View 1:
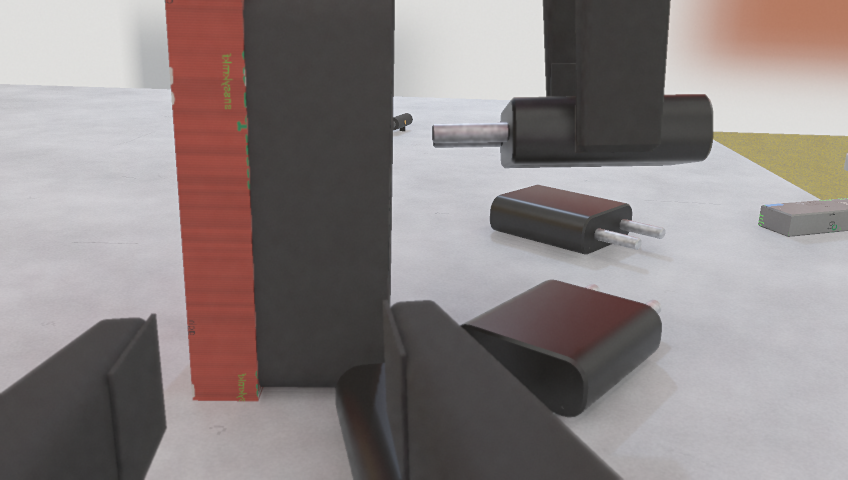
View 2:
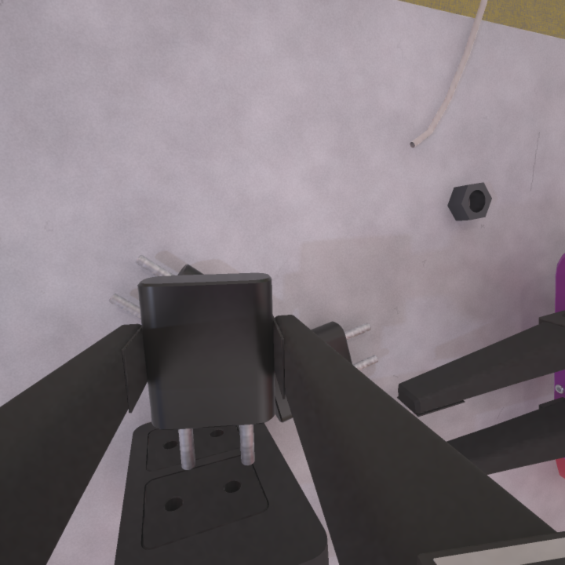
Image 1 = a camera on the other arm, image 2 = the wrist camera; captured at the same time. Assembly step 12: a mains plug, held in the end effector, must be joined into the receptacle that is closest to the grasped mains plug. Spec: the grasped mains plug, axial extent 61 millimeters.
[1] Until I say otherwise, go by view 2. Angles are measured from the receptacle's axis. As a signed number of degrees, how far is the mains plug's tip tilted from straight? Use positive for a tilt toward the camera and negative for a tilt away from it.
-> -3°
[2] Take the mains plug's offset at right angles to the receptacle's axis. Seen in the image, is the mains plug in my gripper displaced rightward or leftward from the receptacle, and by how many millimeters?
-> Rightward, 5.8 mm
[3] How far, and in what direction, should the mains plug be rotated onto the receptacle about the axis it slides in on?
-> 14 degrees counterclockwise
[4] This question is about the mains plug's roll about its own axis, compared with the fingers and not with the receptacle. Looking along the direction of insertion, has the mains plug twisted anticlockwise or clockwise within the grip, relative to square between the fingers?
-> clockwise
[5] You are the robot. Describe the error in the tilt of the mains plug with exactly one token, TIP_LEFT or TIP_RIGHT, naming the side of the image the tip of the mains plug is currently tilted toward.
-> TIP_LEFT
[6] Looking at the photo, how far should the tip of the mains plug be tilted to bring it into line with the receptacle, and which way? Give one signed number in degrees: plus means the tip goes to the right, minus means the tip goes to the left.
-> 2°
